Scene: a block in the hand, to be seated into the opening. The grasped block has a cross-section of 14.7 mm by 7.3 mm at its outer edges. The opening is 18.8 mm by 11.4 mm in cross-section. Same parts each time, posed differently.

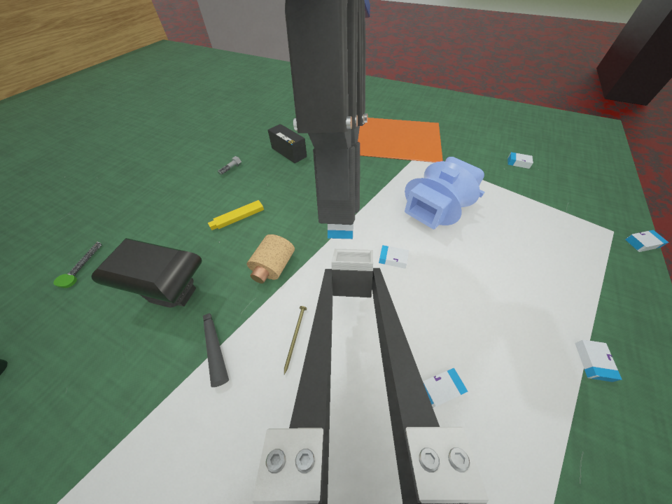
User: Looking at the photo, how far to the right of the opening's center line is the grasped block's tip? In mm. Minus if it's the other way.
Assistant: -7
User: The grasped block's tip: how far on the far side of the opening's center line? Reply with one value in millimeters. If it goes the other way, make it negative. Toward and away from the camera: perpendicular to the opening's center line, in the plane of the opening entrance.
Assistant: 10
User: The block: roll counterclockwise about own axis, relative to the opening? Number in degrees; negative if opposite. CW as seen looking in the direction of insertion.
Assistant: 2
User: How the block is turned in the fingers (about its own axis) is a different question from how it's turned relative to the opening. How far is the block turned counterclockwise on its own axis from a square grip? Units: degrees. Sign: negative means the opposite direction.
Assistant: 8
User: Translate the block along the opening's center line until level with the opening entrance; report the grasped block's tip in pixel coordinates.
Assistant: (340, 247)
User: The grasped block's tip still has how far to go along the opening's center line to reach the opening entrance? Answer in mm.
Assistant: 7 mm

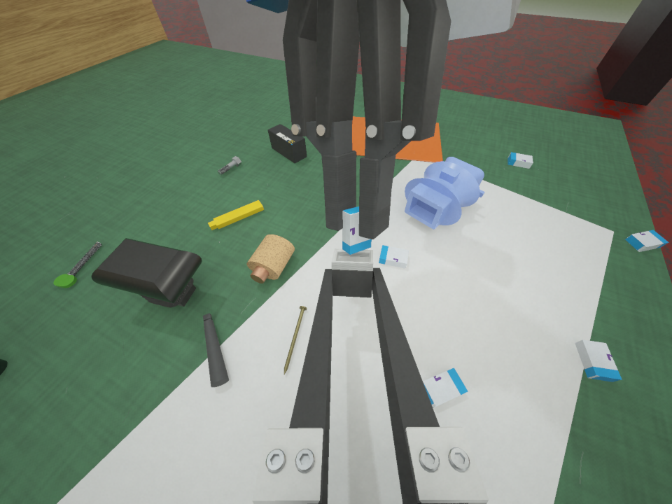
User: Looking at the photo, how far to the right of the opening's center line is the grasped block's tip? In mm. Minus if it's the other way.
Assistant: 2
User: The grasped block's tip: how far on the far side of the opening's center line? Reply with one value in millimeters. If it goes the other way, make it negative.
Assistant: 0
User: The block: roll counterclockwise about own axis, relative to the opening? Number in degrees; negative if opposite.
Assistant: 39
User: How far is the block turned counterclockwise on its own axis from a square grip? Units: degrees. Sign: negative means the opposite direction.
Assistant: -23
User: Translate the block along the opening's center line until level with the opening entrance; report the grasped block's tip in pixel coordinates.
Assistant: (356, 255)
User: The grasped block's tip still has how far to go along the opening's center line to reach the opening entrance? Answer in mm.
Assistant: 5 mm

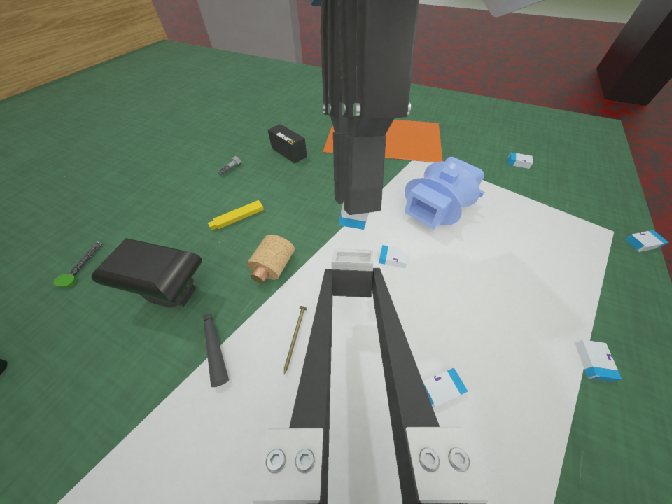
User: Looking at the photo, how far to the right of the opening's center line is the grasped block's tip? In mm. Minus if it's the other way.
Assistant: -1
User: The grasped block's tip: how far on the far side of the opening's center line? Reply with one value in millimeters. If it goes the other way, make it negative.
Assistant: 14
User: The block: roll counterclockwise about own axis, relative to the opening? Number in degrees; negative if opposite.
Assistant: 9
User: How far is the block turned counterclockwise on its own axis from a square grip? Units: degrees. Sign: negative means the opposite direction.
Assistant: -13
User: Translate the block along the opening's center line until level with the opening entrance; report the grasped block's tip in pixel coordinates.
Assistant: (351, 244)
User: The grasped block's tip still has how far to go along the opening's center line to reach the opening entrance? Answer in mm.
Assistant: 13 mm

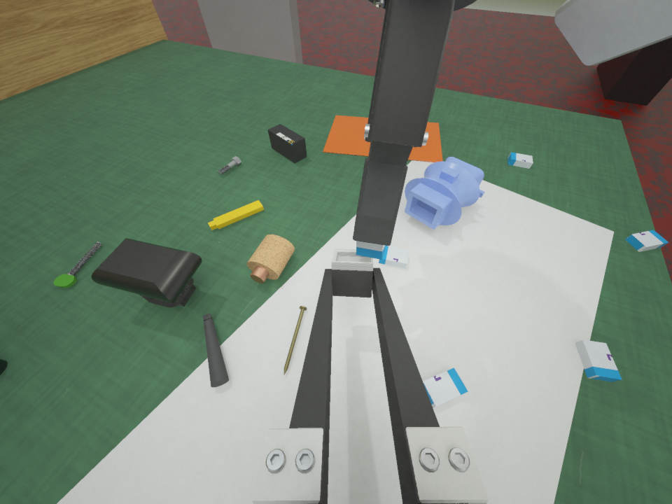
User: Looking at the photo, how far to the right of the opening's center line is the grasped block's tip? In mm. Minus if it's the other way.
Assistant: 10
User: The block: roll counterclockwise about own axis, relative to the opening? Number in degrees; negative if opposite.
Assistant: -15
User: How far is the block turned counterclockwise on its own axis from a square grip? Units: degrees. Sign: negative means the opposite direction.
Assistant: -15
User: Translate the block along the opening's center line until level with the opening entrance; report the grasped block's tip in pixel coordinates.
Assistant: (370, 256)
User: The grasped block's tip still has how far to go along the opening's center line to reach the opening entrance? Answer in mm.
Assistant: 1 mm

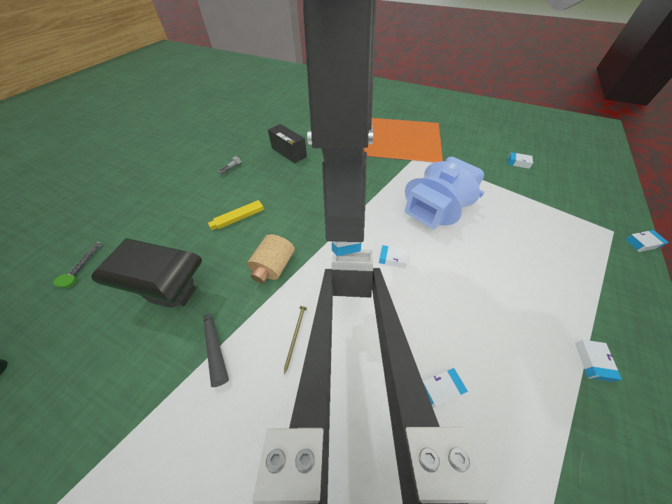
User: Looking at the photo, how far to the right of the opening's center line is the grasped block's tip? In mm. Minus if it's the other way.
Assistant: -4
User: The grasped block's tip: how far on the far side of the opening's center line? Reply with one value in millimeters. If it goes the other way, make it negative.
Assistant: -2
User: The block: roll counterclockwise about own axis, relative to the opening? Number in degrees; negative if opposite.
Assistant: 31
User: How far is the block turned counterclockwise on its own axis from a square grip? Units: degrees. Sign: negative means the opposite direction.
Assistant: 31
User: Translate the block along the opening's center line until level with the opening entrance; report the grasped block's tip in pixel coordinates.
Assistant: (346, 257)
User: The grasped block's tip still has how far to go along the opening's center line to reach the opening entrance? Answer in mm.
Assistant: 4 mm

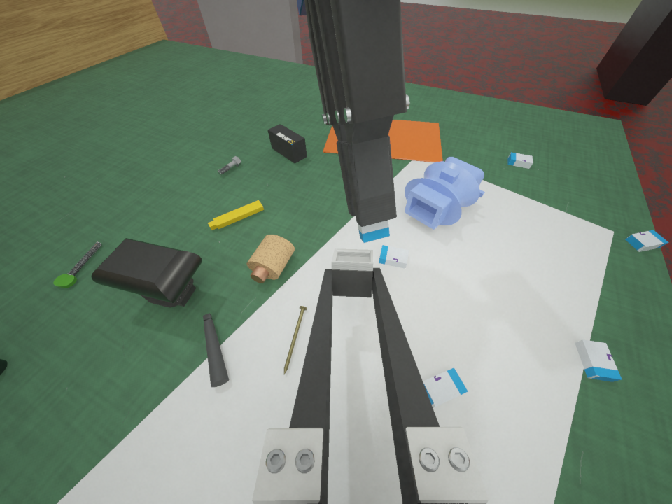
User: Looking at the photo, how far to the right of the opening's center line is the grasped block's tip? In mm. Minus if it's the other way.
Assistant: 12
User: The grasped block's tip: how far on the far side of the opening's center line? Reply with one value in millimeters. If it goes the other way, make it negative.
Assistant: 0
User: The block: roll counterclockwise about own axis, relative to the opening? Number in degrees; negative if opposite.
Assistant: 18
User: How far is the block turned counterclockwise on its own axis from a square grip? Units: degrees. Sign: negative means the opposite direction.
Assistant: 0
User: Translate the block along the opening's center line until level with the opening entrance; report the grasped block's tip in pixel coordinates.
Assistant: (373, 256)
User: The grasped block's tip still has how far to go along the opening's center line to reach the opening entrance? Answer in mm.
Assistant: 12 mm
